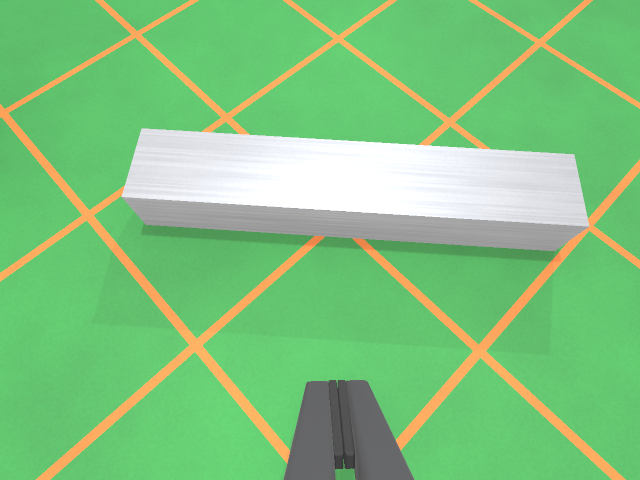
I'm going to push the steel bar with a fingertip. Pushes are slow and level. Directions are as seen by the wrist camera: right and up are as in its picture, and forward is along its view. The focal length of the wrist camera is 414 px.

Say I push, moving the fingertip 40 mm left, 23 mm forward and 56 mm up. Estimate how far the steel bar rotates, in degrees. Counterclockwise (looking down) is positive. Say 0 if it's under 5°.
-11

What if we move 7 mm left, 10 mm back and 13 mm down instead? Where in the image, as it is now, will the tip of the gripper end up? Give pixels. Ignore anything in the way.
[309, 456]
